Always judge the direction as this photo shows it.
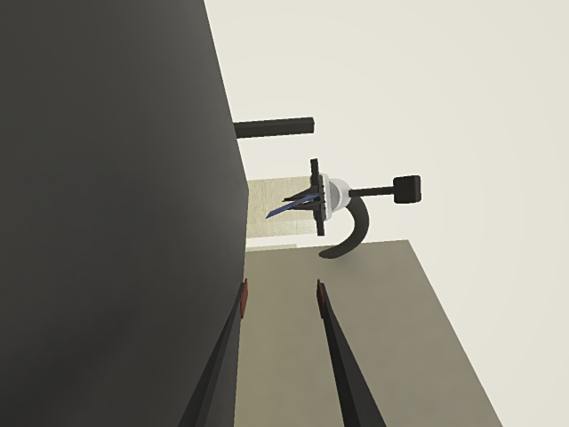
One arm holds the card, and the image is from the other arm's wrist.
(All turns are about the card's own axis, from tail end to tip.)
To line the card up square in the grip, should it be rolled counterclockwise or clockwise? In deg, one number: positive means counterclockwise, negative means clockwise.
-17
